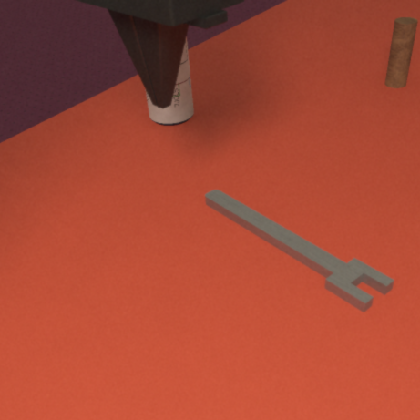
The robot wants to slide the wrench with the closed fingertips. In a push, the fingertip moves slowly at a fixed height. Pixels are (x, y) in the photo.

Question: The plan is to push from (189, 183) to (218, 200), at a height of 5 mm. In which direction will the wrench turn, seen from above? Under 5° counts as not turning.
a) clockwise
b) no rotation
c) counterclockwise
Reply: b
